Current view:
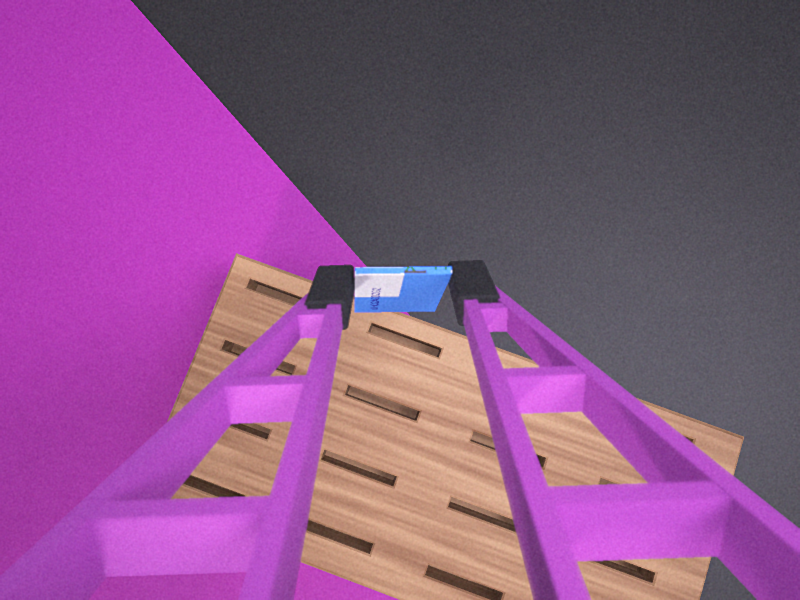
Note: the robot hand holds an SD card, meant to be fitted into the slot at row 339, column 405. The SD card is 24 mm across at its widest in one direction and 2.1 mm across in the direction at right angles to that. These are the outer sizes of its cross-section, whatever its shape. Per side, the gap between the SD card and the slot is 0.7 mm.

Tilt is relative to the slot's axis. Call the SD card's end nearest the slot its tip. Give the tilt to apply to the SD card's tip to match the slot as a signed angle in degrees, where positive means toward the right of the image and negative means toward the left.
+4°

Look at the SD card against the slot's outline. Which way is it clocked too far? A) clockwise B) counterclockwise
B

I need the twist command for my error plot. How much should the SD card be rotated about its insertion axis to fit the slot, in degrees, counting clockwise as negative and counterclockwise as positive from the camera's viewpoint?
-22°
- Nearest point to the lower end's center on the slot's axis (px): (406, 334)
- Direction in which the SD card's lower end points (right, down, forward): [-0.08, 0.31, 0.95]

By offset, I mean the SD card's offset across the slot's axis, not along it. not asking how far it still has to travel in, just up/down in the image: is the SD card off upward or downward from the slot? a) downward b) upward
b

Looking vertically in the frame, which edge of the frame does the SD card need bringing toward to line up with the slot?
The bottom edge
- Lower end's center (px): (394, 308)
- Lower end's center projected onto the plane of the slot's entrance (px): (394, 317)
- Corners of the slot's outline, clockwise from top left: (371, 322), (442, 347), (438, 357), (367, 331)
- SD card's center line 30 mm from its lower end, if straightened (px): (395, 294)

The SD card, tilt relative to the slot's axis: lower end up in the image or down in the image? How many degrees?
Down, 10°
